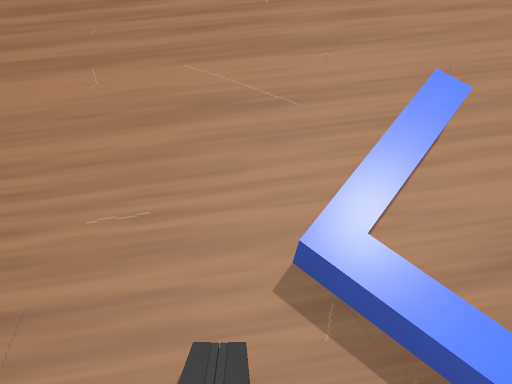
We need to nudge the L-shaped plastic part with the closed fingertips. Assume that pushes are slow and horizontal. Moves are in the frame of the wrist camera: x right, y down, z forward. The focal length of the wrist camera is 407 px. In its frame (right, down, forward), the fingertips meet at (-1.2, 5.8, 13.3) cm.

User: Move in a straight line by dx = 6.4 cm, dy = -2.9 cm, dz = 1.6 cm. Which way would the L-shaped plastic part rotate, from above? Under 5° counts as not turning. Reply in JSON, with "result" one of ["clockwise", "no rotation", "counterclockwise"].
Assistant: {"result": "counterclockwise"}

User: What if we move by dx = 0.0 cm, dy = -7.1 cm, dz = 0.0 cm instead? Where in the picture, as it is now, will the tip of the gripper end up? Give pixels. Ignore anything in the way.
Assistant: (219, 152)
